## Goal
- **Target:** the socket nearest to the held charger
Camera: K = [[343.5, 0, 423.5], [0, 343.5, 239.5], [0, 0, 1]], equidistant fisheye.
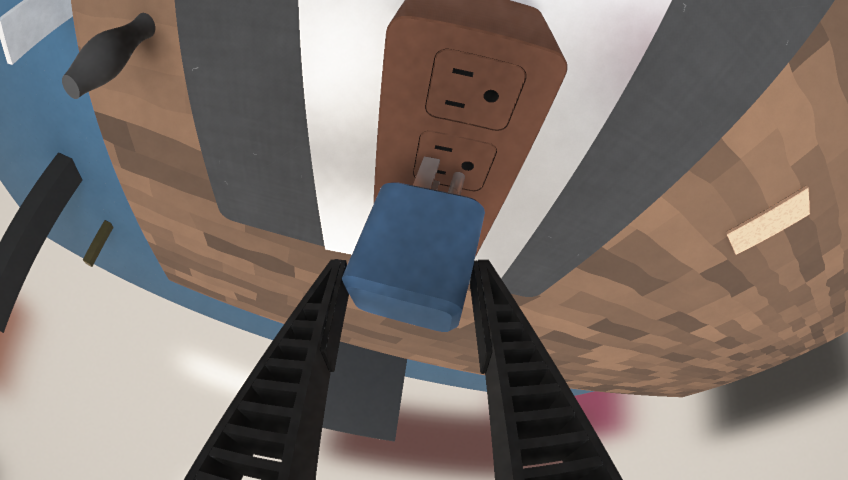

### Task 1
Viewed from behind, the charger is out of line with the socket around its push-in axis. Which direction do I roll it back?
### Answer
Clockwise

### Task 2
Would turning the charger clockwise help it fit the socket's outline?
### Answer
Yes.

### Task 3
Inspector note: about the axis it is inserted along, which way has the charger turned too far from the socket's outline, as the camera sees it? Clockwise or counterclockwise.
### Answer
counterclockwise

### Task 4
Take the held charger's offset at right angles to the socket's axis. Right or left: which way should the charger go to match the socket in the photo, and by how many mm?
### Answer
Right, 3 mm

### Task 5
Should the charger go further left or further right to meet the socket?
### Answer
right

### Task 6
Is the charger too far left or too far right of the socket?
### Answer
left

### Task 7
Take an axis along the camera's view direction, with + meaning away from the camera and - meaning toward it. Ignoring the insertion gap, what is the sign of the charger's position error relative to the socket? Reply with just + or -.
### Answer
+

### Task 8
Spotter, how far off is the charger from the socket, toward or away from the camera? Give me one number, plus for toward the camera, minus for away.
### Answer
-2 mm

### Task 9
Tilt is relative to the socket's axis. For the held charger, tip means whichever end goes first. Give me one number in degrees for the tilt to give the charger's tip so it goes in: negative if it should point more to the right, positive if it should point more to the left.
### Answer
+8.4°

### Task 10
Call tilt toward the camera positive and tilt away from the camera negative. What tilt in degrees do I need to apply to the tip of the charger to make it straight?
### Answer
-3.7°
